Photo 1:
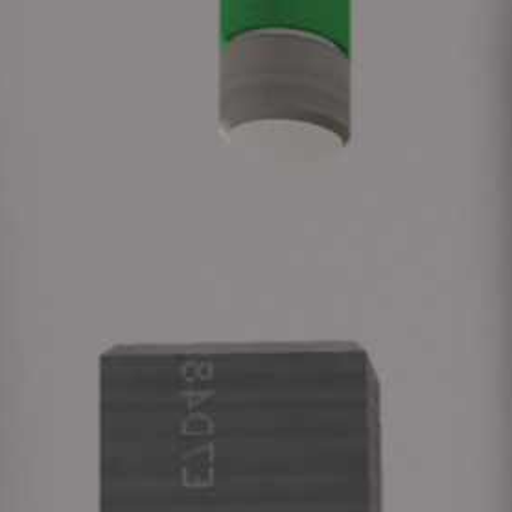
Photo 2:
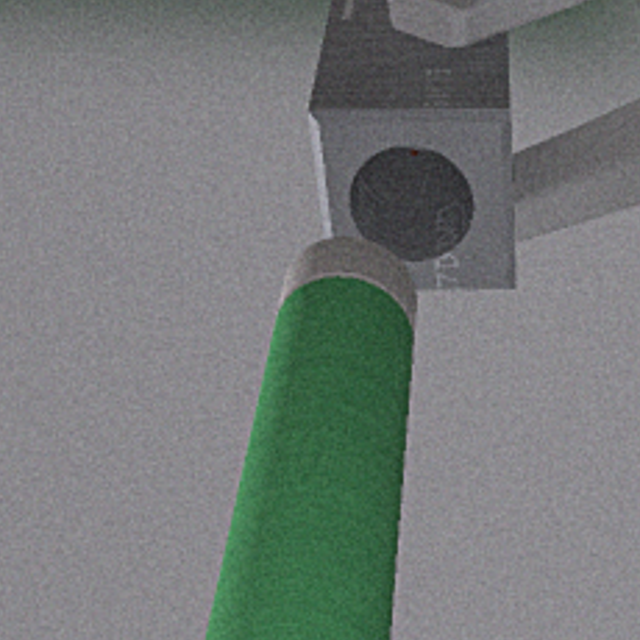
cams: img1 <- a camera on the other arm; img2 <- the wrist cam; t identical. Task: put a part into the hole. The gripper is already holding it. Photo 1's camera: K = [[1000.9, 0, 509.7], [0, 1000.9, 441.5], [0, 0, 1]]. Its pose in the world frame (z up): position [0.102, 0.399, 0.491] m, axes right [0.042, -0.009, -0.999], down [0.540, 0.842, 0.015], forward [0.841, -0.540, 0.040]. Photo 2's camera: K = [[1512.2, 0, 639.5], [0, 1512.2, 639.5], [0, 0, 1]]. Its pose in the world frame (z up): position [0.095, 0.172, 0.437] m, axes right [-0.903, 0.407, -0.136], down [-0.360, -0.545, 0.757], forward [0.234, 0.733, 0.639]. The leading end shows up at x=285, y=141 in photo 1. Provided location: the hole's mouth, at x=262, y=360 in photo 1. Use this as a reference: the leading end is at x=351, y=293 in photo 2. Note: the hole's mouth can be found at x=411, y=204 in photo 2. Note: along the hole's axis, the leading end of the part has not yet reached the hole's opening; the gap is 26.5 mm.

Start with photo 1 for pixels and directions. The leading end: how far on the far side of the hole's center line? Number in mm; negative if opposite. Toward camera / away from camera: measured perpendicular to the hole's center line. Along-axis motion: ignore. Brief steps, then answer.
Photo 1: leading end at x=285, y=141, hole at x=262, y=360
Photo 2: leading end at x=351, y=293, hole at x=411, y=204
Let g be the gap along the axis, d the offset away from photo 1's camera, and s the offset to the right in photo 1
s ≈ 2.9 mm
In photo 1 it looks 25.4 mm out along the axis: 0.99 g - 0.15 d = 25.4
In photo 2 it looks -6.0 mm across the axis (right is positive): -0.95 d - 0.3 s = -6.0
Solving: g = 26.5 mm, d = 5.4 mm
So: 5.4

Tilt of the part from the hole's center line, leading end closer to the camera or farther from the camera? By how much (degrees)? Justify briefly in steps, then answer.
Leading end at x=285, y=141
10 mm back along its center line: x=286, y=58
If it were straight, that would be at x=284, y=58
The difference has a component of 0.1 px farther from the camera
At about 3.82 px/mm, that's 0.1 / 3.82 = 0.0 mm
Its tail end leans asin(0.0 / 10) = 0° that way
So: 0°

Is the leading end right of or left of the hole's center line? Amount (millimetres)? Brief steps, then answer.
Leading end at x=285, y=141, hole at x=262, y=360
Gap along the axis ≈ 26.5 mm
Pushed straight in, it lands at x=289, y=368
Its miss has a component of 26.6 px right
Scale that way ≈ 9.23 px/mm
Offset = 26.6 / 9.23 = 2.9 mm
So: 2.9 mm right
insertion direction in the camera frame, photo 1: [0.03, 1.00, -0.07]
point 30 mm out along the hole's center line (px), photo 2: x=402, y=323
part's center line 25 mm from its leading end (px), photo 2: x=333, y=411
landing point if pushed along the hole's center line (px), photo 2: x=365, y=190

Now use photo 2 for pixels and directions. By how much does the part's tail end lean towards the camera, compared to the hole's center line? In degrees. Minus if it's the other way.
1

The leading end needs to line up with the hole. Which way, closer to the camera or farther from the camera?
farther
